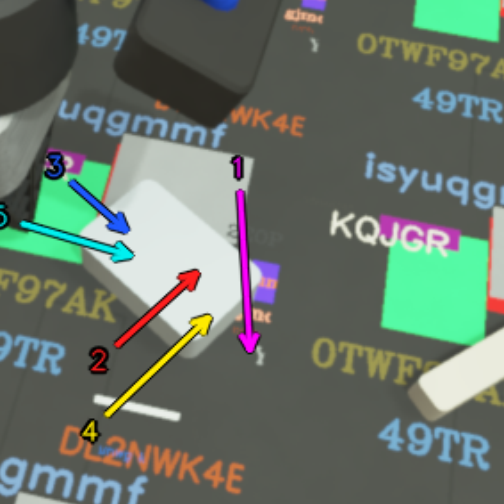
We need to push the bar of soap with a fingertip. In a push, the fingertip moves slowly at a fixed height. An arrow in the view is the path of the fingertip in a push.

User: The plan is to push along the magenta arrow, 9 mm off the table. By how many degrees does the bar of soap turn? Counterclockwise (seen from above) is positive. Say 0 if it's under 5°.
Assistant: -27
